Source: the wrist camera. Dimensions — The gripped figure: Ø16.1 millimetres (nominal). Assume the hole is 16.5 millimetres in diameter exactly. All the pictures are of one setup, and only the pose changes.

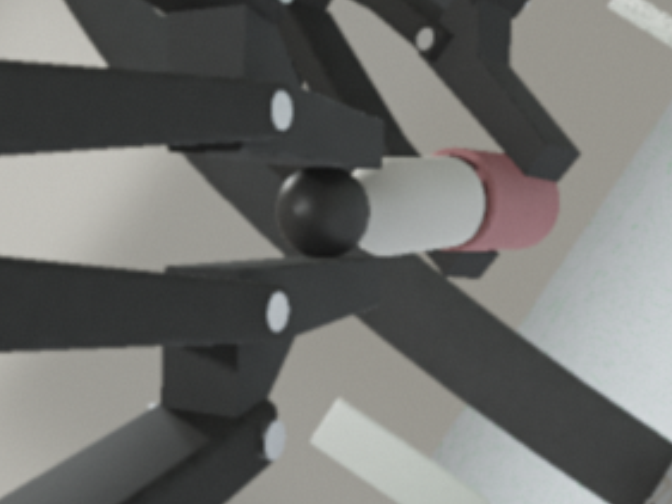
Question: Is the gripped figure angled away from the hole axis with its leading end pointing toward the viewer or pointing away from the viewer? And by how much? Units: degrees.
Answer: 0°
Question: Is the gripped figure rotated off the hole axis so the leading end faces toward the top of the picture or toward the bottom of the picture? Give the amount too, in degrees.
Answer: Up, 4°
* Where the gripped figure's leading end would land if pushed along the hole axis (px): (459,201)

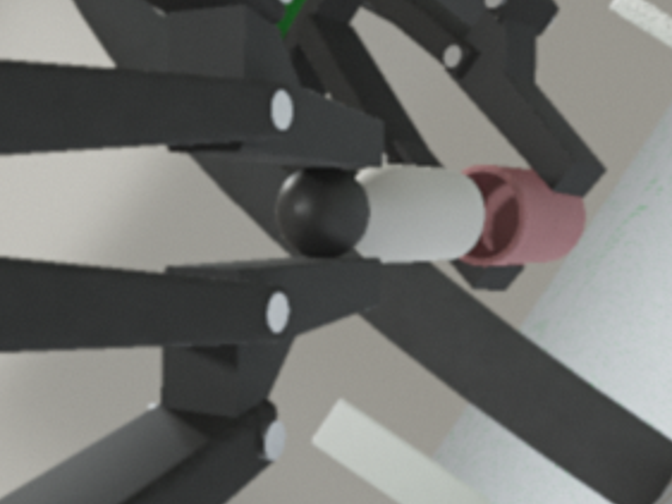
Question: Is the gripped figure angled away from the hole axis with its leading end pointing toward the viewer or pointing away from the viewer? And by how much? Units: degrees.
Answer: 0°
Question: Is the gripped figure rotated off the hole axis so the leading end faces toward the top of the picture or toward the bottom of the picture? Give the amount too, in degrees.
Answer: 0°
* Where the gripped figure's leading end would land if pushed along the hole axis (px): (480,214)

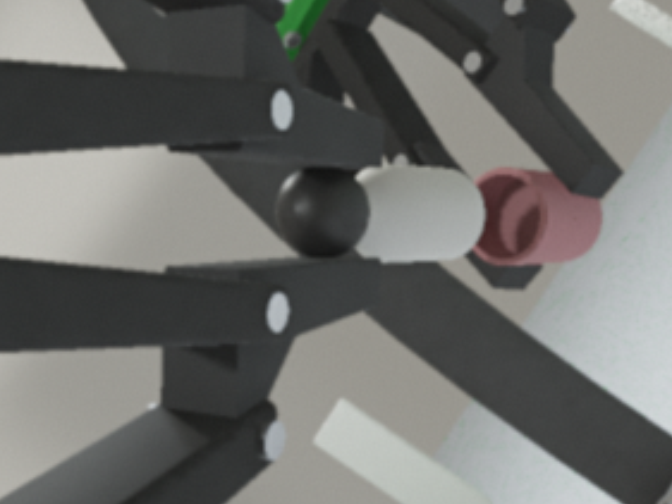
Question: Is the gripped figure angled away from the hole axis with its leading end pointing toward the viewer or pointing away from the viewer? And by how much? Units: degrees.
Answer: 0°
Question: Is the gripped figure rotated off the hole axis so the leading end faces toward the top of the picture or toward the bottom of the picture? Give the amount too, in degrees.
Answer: 0°
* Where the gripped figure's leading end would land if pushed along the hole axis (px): (501,215)

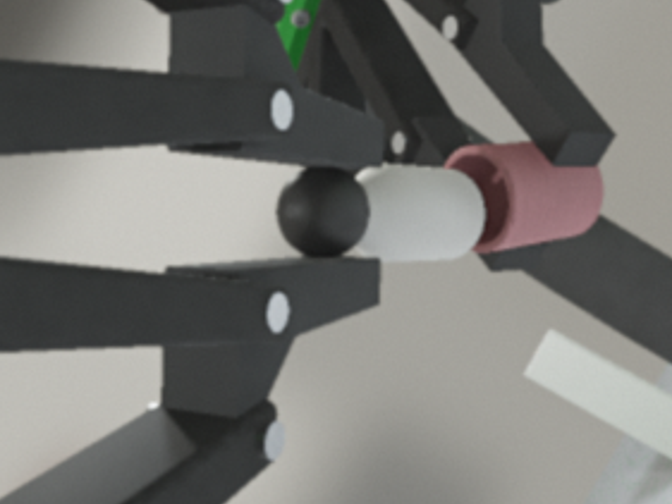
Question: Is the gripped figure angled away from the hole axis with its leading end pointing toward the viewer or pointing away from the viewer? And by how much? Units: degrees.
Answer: Away, 13°
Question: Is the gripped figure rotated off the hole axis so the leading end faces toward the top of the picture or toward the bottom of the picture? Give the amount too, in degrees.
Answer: Down, 6°
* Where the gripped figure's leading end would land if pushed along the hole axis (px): (462,211)

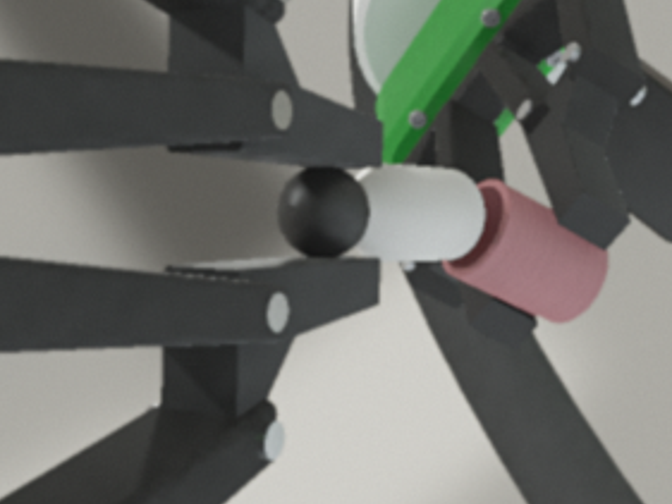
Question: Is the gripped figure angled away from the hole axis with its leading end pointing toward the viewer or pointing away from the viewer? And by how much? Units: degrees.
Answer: Away, 30°
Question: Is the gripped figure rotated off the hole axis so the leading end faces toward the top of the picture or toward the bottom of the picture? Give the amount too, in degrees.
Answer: Up, 14°
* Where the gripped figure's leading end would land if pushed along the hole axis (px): (472,227)

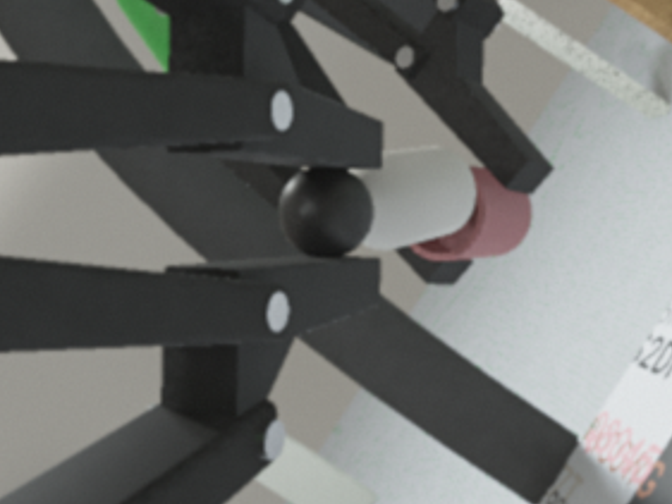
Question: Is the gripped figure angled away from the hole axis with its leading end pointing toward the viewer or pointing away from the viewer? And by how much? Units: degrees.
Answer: Toward, 3°
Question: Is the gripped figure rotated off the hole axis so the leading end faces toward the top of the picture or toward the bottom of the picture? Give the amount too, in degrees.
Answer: Up, 7°
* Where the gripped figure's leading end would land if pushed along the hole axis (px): (465,192)

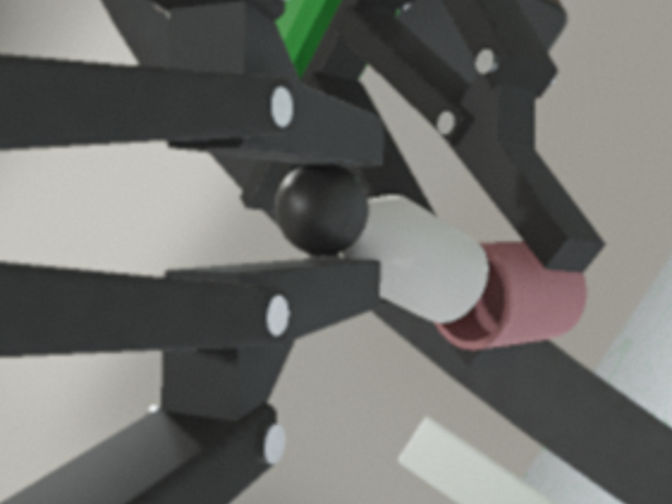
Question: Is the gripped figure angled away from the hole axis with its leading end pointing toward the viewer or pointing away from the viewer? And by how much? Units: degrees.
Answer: Away, 3°
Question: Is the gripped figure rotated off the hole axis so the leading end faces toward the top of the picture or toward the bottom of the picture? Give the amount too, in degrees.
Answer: Down, 21°
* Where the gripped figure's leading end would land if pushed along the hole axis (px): (466,277)
